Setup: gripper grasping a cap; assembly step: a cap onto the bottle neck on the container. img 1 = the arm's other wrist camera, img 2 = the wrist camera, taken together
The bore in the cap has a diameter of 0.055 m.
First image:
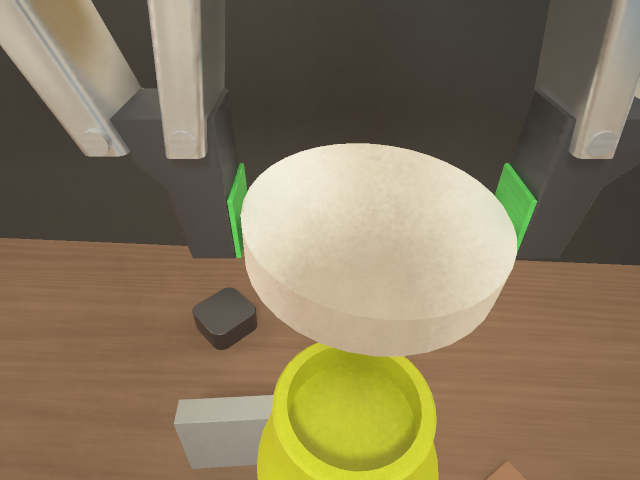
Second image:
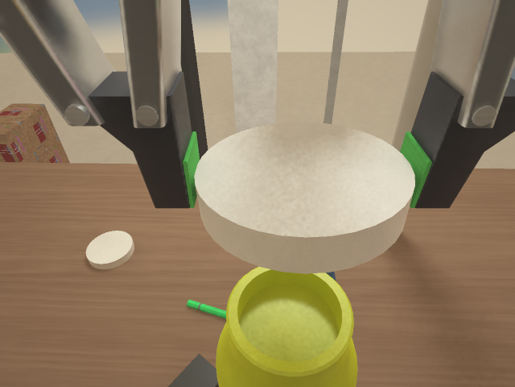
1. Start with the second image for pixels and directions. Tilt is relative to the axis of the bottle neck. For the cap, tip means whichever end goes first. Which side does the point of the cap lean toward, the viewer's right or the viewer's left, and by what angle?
The viewer's right, 2.2°
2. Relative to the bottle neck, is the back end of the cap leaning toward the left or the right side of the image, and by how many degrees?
Toward the left side, 2.2 degrees
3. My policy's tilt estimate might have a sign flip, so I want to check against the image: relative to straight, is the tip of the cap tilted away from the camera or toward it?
The tip is tilted toward the camera.
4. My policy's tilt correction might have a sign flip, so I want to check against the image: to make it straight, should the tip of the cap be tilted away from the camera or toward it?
The tip should be tilted away from the camera.
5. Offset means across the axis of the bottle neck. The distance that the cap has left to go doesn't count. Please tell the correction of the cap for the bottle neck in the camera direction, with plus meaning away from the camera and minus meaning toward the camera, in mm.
+2.7 mm
